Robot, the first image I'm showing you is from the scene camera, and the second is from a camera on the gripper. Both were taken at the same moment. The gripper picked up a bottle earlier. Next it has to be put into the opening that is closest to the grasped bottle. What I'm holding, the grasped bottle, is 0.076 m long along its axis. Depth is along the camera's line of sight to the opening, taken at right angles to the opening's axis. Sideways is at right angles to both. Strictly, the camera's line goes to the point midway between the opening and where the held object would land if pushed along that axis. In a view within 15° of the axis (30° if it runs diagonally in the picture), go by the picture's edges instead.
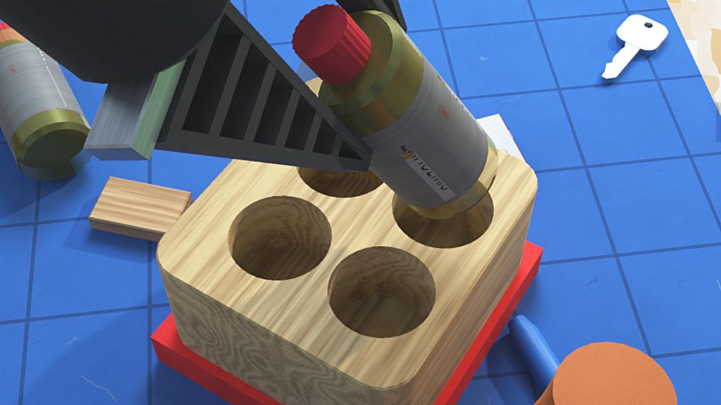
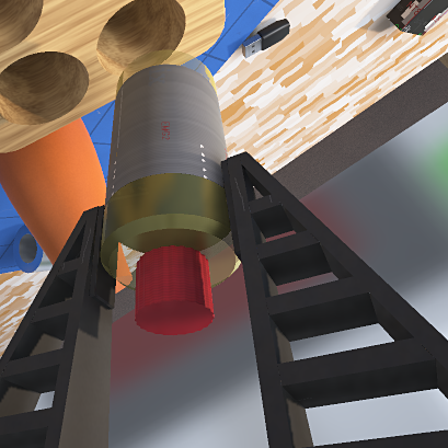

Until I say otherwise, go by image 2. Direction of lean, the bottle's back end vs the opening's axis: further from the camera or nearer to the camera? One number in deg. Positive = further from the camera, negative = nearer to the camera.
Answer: -25
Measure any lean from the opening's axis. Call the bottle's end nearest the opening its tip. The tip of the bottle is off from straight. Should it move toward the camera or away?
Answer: toward
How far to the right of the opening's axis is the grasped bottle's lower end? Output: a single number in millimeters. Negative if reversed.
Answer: -3
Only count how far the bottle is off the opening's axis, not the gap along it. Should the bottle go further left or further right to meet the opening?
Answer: right
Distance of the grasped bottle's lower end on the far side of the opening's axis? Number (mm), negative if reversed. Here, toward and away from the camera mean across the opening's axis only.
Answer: 2
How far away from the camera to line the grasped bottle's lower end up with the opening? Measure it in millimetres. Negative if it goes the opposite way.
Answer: -2
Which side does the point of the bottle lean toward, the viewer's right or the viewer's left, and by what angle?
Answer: The viewer's right, 17°
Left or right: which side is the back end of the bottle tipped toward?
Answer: Left
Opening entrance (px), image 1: x=442, y=206
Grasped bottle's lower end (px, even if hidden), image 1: x=452, y=174
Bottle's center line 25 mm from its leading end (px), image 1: x=414, y=133
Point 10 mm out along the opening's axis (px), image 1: x=444, y=187
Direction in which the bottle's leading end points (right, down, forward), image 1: [0.49, 0.43, 0.76]
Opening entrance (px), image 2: x=142, y=39
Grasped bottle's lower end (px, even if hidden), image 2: x=166, y=91
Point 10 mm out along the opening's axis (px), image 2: x=156, y=60
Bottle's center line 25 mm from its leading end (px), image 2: x=168, y=145
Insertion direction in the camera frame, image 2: [-0.45, -0.81, 0.38]
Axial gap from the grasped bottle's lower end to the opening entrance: 20 mm
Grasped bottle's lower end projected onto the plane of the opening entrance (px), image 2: x=138, y=48
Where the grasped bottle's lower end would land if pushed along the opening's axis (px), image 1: x=447, y=215
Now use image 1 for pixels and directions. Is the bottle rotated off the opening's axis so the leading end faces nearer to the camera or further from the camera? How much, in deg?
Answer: 12 degrees further
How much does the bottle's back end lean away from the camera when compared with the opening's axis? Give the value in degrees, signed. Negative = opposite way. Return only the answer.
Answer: -12
